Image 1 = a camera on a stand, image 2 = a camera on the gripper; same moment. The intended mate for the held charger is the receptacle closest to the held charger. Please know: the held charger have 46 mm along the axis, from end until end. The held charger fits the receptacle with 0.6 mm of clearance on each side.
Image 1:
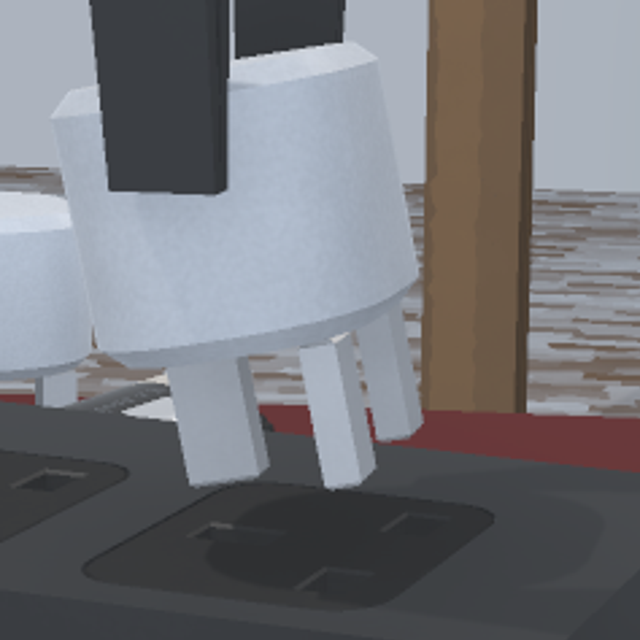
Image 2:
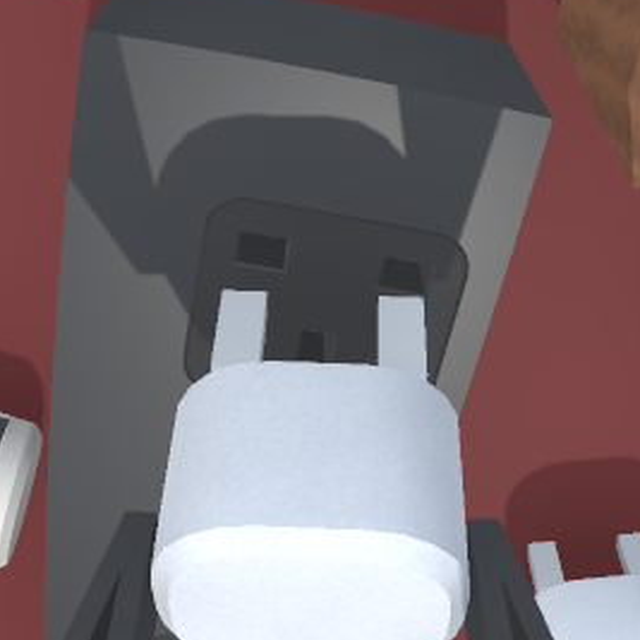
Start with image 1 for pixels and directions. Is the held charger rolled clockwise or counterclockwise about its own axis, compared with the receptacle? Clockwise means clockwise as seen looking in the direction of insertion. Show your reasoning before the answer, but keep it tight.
Across its leading end, its midline runs from [196, 484] to [394, 454]
Matched to the receptacle, that would run from [203, 480] to [389, 459]
So it's rolled about 10° counterclockwise
Answer: Counterclockwise

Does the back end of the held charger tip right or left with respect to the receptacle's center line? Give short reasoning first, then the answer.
Leading end at [295, 469]
30 mm back along its center line: [243, 207]
If it were straight, that would be at [298, 206]
The difference has a component of 54.9 px left
At about 9.34 px/mm, that's 54.9 / 9.34 = 5.9 mm
Its back end leans asin(5.9 / 30) = 11° that way, so its leading end points right
Answer: Left

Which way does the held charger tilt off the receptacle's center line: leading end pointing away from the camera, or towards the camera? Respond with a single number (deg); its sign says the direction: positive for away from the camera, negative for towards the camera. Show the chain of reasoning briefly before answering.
If it were straight, the held charger would be seen about 74° from end-on
It's seen about 79° from end-on
Its back end leans 79 - 74 = 5° away from the camera, so its leading end points towards the camera
Answer: -5

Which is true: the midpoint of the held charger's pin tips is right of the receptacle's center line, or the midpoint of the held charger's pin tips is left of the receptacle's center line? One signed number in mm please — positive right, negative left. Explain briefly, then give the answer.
Leading end at [295, 469], receptacle at [298, 541]
Gap along the axis ≈ 8.3 mm
Pushed straight in, it lands at [294, 541]
Its miss has a component of 3.9 px left
Scale that way ≈ 9.12 px/mm
Offset = 3.9 / 9.12 = 0.4 mm
Answer: -0.4

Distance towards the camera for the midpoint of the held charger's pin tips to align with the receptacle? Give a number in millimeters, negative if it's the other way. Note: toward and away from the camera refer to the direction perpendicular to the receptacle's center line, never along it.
+0.2
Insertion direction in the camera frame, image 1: [-0.05, 0.99, 0.16]
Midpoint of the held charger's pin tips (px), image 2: [321, 349]
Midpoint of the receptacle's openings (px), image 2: [322, 318]
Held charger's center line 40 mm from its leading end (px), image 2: [310, 579]
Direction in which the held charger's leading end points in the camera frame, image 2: [0.00, -0.67, 0.75]
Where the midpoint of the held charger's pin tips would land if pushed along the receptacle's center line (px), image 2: [321, 320]
